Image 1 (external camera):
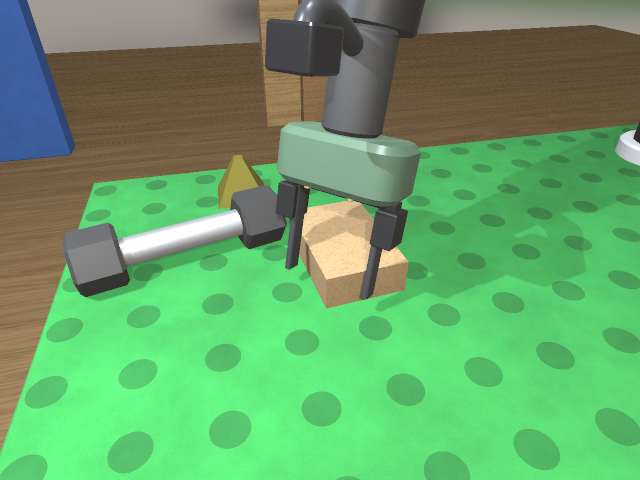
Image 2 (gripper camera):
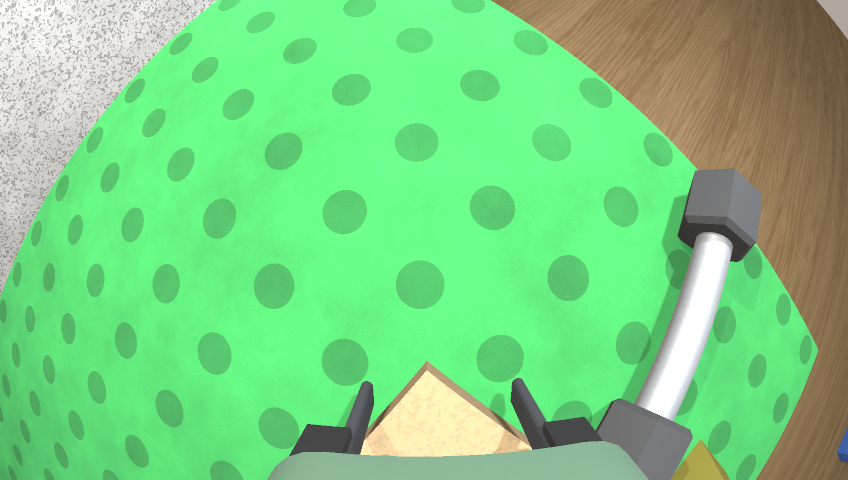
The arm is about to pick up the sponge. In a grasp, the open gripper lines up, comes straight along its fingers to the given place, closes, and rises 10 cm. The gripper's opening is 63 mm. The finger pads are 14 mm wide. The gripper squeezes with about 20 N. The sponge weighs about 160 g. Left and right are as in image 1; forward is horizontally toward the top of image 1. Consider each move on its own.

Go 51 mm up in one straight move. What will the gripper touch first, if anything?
Nothing

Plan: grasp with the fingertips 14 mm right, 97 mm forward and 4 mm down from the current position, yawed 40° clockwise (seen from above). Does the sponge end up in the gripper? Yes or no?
No
